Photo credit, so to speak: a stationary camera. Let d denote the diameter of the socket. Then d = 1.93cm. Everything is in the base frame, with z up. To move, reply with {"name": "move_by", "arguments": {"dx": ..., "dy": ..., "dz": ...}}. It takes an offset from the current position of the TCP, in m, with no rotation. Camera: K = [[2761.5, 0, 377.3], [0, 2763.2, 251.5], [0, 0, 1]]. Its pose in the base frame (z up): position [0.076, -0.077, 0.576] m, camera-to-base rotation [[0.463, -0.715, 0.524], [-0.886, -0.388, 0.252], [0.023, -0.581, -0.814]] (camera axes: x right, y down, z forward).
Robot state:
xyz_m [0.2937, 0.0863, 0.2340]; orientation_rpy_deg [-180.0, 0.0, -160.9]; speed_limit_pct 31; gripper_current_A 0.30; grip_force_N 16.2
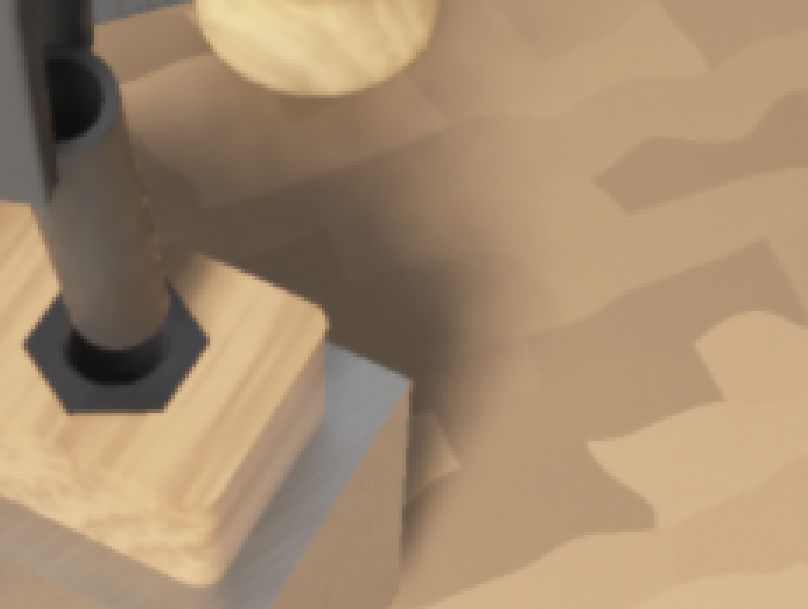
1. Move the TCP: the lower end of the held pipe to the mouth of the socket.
{"name": "move_by", "arguments": {"dx": 0.0039, "dy": 0.0042, "dz": -0.0217}}
